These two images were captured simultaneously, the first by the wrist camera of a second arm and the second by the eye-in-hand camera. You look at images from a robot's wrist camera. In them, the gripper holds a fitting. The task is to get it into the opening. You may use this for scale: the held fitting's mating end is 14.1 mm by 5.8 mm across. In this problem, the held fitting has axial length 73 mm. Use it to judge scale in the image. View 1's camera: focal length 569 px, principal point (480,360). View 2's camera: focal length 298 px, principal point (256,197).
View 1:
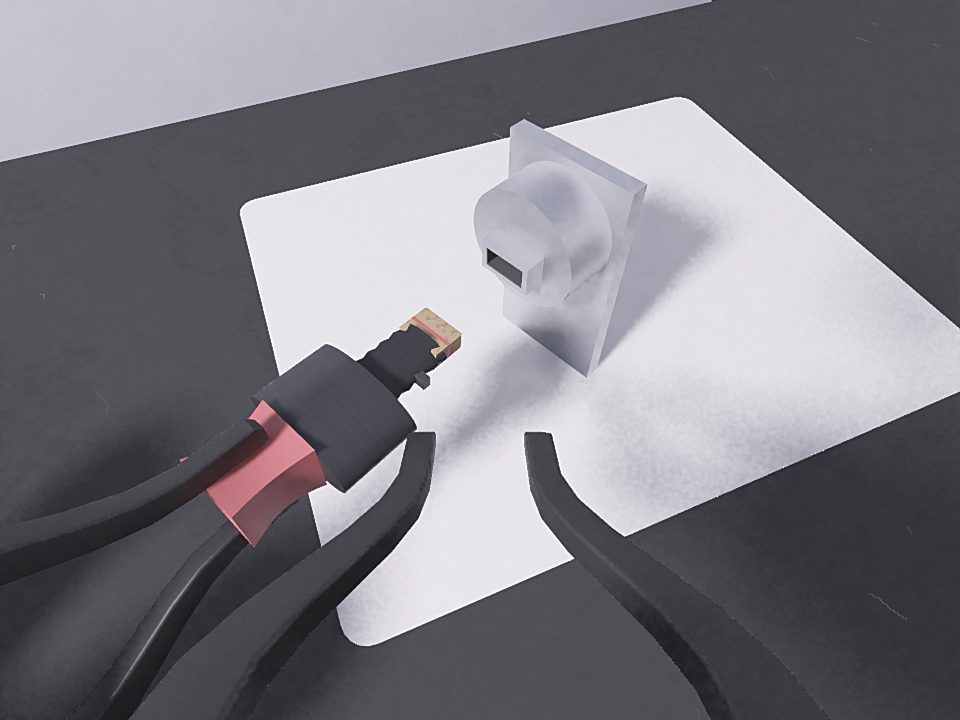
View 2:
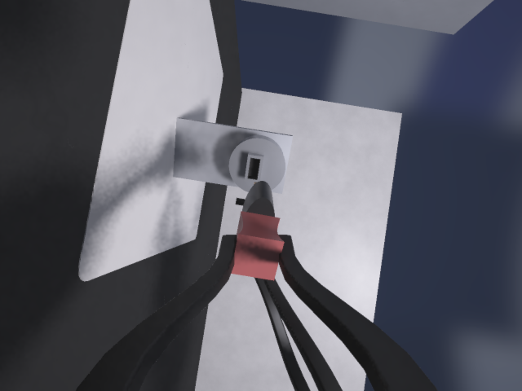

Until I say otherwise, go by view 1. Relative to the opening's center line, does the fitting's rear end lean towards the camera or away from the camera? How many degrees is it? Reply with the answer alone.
4° towards
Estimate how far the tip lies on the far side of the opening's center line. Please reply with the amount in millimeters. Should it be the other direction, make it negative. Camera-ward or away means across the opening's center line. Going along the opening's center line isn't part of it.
-8
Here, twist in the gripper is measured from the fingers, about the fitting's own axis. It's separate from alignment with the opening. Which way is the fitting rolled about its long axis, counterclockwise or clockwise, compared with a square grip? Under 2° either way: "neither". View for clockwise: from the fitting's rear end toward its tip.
clockwise
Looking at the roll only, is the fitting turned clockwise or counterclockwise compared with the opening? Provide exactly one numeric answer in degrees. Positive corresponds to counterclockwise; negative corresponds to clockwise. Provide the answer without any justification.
-3
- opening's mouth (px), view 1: (503,267)
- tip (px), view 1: (444,326)
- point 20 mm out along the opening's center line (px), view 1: (458,301)
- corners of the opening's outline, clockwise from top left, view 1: (487,248), (521,272), (520,287), (486,263)
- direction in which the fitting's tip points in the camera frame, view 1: [0.66, -0.58, 0.48]
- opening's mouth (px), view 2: (253,168)
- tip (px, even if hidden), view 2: (256,192)
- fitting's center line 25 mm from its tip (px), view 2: (256,209)
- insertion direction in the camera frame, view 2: [0.04, -0.32, 0.95]
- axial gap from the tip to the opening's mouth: 32 mm
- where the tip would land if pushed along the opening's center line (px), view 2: (258,179)
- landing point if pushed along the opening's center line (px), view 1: (520,269)
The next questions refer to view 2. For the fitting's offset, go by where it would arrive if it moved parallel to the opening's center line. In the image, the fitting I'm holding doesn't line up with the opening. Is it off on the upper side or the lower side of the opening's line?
lower
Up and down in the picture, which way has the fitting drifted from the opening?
Down
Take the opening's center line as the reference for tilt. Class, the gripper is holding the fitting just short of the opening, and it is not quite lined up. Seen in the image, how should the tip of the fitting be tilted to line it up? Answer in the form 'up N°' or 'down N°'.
down 4°
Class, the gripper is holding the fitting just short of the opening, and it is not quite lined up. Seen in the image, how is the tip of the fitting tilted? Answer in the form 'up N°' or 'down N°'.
up 4°
